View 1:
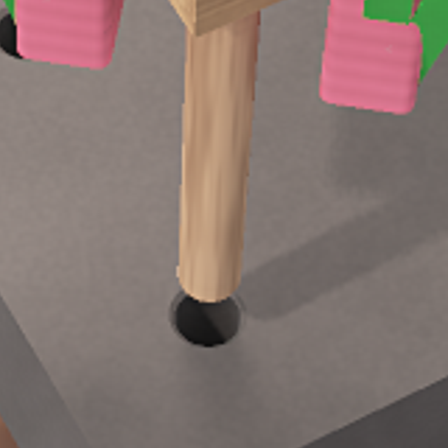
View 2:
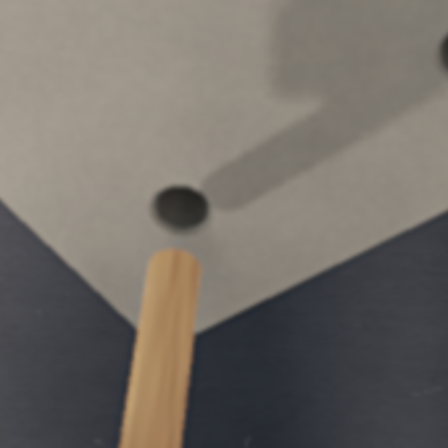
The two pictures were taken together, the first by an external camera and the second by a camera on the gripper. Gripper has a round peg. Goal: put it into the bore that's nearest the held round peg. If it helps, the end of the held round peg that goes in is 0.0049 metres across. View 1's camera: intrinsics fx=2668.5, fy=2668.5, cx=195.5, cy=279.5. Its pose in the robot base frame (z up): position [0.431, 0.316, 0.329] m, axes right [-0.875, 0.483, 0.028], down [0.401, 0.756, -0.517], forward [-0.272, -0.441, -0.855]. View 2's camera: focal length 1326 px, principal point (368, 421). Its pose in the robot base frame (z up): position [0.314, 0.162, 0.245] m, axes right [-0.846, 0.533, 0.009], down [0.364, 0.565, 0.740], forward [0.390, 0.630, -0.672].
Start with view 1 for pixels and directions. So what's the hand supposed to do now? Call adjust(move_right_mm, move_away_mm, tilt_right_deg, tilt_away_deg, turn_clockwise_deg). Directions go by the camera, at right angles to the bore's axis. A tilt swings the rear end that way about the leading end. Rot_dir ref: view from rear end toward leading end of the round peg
adjust(0.1, 0.8, 0, 1, 0)
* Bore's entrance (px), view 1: (207, 315)
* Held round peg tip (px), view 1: (209, 274)
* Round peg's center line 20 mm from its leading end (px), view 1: (217, 133)
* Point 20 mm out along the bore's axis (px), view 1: (216, 179)
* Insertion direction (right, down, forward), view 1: [-0.03, 0.52, 0.86]
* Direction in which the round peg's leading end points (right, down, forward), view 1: [-0.02, 0.51, 0.86]
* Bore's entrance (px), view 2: (181, 210)
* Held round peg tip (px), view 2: (175, 268)
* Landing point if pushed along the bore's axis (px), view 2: (182, 217)
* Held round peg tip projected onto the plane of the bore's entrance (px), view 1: (206, 324)
